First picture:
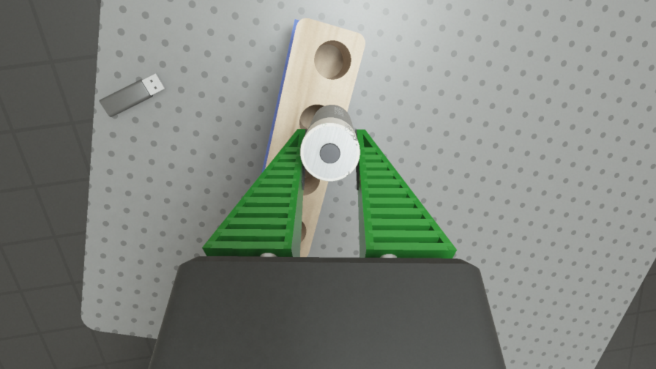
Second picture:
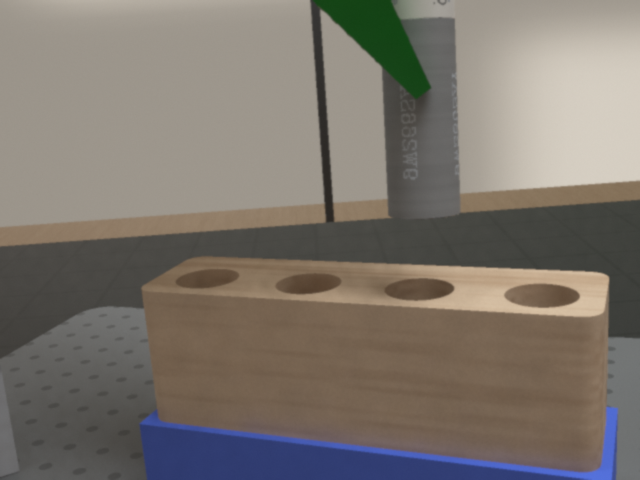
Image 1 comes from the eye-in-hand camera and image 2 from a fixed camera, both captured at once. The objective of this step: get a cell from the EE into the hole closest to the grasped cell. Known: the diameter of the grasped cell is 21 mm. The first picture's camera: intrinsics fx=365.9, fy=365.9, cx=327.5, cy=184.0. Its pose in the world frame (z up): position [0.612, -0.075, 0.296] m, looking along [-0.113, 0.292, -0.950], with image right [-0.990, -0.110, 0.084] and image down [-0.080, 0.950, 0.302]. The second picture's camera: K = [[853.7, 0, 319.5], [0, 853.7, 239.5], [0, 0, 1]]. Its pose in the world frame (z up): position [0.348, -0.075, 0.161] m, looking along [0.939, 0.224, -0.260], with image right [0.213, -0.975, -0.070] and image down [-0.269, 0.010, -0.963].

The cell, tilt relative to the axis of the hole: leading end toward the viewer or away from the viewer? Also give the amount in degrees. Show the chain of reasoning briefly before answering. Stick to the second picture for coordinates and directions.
If it were straight, the cell would be seen about 76° from end-on
It's seen about 82° from end-on
Its back end leans 82 - 76 = 6° away from the viewer, so its leading end points toward the viewer
So: Toward, 6°

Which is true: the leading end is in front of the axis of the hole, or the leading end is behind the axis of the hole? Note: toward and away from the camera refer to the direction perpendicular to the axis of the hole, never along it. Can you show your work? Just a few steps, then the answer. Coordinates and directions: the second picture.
Leading end at [424, 214], hole at [419, 289]
Gap along the axis ≈ 24.9 mm
Pushed straight in, it lands at [427, 295]
Its miss has a component of 6.9 px toward the viewer
Scale that way ≈ 1.07 px/mm
Offset = 6.9 / 1.07 = 6.4 mm
So: In front

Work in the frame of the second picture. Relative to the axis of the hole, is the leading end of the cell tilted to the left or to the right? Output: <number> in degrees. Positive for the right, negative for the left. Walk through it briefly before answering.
Leading end at [424, 214]
50 mm back along its center line: [417, 38]
If it were straight, that would be at [417, 38]
The difference has a component of 0.5 px to the right
At about 3.61 px/mm, that's 0.5 / 3.61 = 0.1 mm
Its back end leans asin(0.1 / 50) = 0° that way
So: 0
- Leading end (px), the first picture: [331, 124]
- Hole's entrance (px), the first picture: [317, 122]
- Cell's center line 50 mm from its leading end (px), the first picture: [330, 142]
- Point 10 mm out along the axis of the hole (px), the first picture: [318, 124]
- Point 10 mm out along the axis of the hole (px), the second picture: [417, 257]
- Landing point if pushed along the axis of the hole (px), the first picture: [327, 118]
